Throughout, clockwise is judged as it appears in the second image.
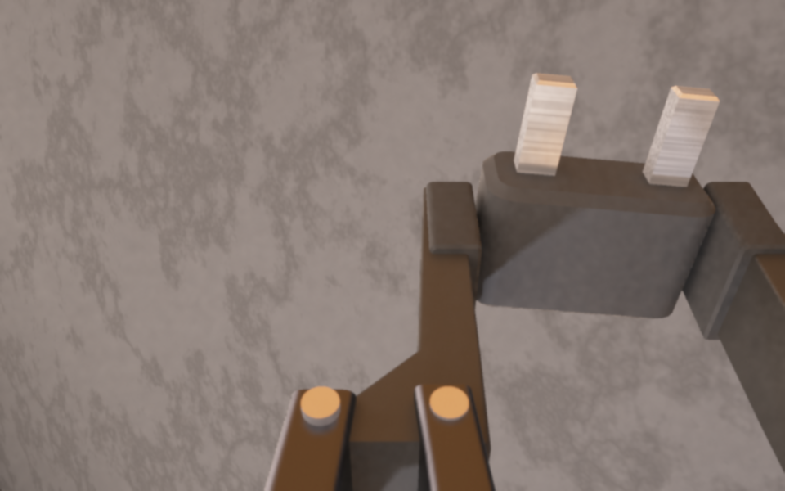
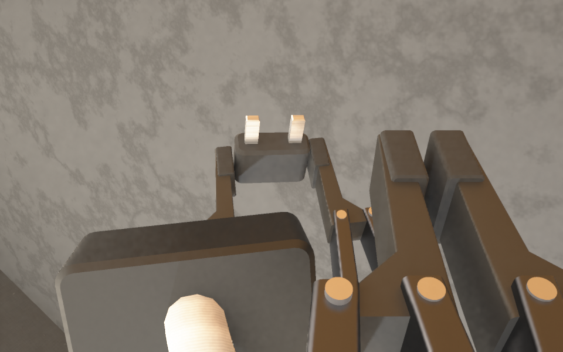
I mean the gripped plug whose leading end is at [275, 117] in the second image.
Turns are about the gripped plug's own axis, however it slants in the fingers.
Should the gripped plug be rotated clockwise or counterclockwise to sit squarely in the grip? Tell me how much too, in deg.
0.9° counterclockwise

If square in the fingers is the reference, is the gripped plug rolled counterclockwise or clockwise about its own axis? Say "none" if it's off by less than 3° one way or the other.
none
